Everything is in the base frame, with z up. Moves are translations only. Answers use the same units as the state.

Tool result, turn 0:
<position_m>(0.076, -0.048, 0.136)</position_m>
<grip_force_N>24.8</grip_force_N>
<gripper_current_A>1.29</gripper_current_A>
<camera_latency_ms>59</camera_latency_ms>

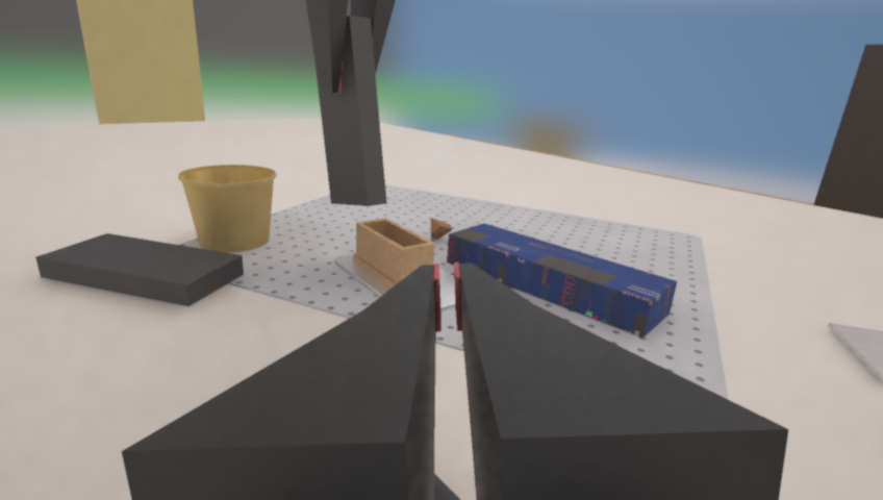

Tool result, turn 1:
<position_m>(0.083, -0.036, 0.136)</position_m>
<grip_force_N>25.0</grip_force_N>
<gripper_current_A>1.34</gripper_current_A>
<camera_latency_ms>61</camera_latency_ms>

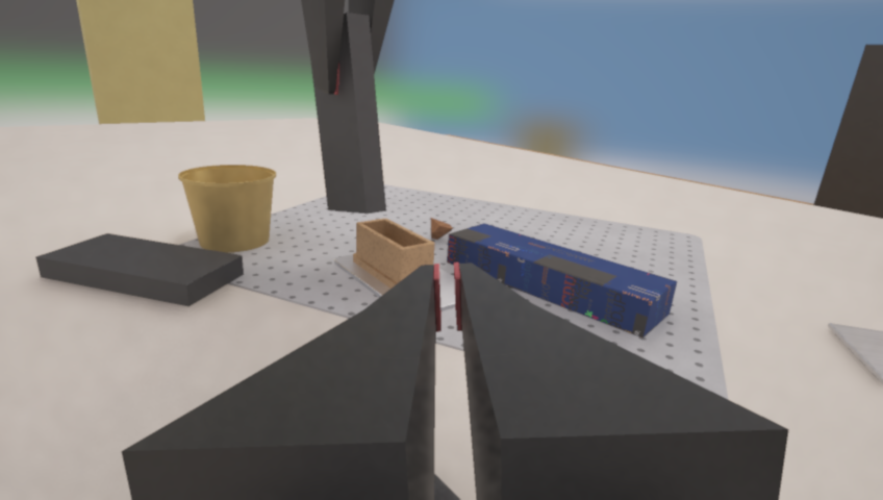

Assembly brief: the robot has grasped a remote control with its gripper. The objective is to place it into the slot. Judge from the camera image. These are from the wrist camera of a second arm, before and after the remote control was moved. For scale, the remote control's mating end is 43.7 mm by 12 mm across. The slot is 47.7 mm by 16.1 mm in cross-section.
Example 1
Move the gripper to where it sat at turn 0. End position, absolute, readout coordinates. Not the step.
(0.076, -0.048, 0.136)

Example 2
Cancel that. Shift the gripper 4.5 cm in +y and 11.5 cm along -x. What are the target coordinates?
(-0.032, 0.009, 0.136)
